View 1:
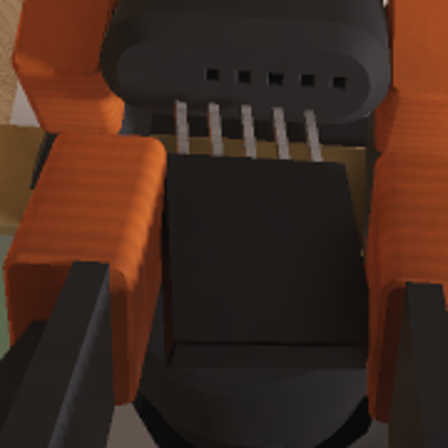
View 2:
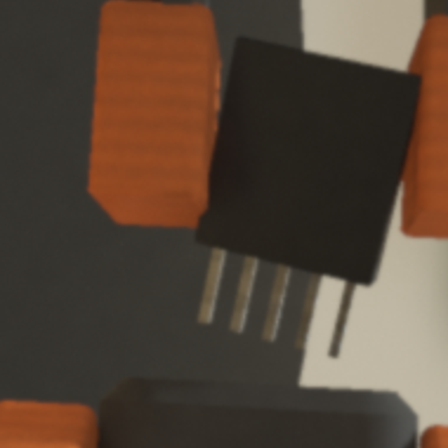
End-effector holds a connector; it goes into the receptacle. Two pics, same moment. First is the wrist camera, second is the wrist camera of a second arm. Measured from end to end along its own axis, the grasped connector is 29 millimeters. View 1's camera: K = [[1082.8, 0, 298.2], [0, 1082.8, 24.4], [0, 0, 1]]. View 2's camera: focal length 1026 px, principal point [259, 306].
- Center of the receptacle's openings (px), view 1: [275, 79]
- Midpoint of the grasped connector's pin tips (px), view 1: [244, 109]
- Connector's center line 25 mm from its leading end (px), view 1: [269, 317]
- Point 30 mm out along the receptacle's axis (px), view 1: [256, 257]
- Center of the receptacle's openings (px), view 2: [293, 386]
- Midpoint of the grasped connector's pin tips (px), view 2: [268, 338]
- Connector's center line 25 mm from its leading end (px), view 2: [322, 97]
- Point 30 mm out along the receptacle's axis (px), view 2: [307, 104]
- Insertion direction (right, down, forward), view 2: [-0.05, 0.99, -0.10]
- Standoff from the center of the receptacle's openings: 4.7 mm
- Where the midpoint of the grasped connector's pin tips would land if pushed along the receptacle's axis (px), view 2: [265, 384]
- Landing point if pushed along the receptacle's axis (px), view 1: [248, 86]
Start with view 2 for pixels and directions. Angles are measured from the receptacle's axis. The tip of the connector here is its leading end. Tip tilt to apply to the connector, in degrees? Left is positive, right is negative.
-10°
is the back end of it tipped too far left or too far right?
right
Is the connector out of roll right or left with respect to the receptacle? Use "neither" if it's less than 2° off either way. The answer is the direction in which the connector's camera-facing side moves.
Left
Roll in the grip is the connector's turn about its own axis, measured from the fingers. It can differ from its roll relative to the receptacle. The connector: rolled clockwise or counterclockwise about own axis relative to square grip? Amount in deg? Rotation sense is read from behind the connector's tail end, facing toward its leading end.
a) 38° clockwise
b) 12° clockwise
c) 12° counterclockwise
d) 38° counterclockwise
b
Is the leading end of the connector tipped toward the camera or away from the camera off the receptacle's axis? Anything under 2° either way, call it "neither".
Away
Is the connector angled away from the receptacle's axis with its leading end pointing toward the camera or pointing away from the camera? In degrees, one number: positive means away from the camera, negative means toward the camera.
17
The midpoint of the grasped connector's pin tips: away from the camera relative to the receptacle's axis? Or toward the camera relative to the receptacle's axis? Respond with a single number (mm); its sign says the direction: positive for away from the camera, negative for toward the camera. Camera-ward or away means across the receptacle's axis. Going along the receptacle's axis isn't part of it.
-1.1
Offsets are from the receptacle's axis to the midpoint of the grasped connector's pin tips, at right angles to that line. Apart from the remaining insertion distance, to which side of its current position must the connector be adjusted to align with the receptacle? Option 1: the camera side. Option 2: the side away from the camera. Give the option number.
2
